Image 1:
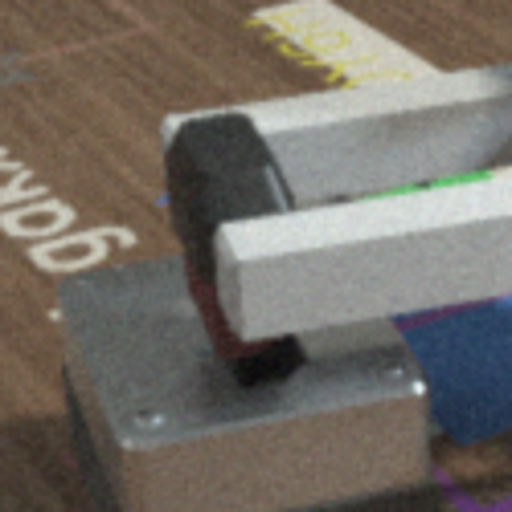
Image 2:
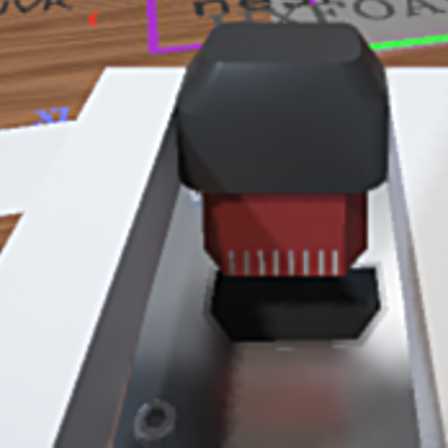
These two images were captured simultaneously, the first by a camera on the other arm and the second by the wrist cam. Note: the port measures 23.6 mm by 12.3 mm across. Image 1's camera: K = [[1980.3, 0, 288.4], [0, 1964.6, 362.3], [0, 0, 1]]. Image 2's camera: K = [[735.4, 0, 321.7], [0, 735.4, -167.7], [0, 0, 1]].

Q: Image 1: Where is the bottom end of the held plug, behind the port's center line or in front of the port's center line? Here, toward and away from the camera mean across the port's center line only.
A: In front
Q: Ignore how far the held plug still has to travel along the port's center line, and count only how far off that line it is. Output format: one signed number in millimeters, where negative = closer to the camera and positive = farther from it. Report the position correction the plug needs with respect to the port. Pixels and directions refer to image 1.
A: 2.1
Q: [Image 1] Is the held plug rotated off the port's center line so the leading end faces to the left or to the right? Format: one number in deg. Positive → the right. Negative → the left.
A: 0
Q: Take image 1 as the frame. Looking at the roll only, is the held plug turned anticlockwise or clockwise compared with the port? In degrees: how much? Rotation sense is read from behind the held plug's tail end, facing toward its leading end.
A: 1 degree clockwise
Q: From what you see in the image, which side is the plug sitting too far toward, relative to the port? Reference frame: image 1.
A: The left
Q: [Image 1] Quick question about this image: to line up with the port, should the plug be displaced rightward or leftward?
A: It should be displaced rightward.
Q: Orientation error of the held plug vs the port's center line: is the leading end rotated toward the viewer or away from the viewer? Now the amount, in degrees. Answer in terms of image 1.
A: 0 degrees
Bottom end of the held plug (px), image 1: (238, 317)
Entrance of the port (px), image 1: (258, 343)
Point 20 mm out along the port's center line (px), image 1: (251, 236)
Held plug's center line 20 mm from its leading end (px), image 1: (230, 207)
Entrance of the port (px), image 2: (295, 303)
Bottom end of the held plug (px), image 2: (285, 244)
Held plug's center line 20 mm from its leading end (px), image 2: (284, 116)
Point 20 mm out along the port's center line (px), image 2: (294, 174)
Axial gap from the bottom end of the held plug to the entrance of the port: 6.5 mm
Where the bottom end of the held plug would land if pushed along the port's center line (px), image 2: (286, 283)
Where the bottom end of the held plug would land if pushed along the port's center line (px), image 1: (240, 351)
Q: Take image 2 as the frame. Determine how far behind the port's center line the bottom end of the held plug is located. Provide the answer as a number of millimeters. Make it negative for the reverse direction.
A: +3.4
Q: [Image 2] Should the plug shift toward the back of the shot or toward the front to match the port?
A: Toward the front
